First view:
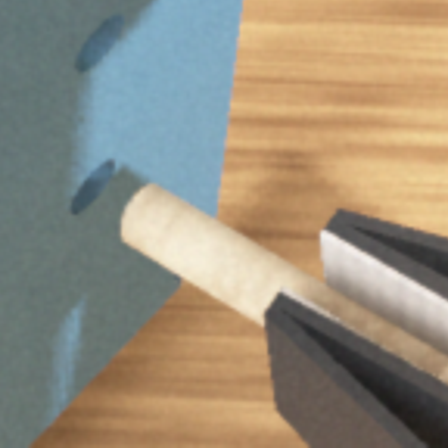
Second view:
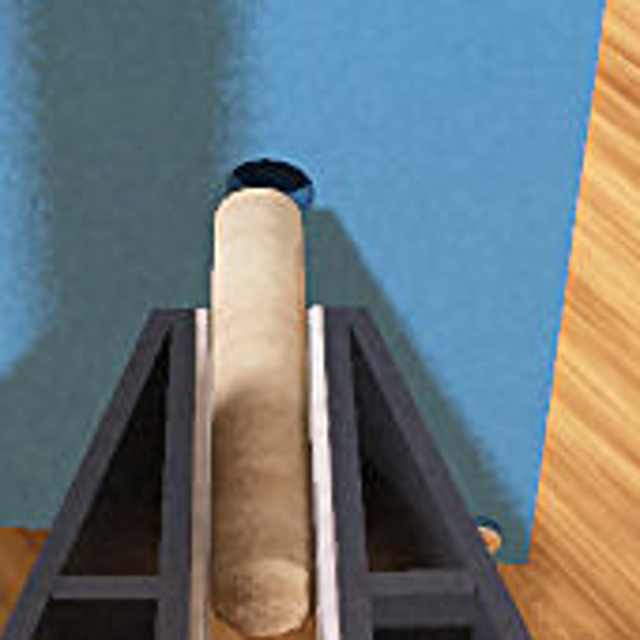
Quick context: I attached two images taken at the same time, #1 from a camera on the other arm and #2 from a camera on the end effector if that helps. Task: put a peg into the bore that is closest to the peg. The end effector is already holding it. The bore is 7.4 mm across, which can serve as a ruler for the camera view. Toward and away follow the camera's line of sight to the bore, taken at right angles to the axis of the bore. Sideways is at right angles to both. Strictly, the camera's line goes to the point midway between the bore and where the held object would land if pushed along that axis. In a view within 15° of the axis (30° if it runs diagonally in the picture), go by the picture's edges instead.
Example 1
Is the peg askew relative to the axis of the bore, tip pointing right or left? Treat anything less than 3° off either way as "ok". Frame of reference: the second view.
Left
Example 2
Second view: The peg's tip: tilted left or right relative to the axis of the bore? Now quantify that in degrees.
Left, 5°
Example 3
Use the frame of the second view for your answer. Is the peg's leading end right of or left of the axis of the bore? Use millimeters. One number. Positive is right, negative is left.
-1
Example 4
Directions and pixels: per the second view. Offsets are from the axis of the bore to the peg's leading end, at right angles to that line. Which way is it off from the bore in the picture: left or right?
Left
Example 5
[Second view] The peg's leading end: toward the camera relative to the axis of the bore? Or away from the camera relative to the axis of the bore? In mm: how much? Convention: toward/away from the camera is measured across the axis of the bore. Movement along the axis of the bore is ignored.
Toward, 4 mm
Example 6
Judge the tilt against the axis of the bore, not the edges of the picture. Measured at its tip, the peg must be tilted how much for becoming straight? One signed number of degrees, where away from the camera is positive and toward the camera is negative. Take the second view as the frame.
-11°
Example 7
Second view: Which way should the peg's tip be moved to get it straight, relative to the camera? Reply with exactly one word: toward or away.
toward
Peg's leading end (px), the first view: [136, 210]
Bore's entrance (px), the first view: [93, 186]
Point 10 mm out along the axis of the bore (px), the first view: [157, 246]
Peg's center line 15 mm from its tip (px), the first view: [247, 277]
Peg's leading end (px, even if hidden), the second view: [258, 218]
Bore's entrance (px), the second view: [269, 190]
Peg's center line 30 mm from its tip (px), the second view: [262, 492]
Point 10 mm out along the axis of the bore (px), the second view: [257, 283]
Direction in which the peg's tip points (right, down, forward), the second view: [-0.01, -0.57, 0.82]
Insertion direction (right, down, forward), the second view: [0.10, -0.71, 0.69]
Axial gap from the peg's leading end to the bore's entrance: 7 mm
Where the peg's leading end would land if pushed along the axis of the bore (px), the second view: [266, 156]
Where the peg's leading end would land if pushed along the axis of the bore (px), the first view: [92, 170]
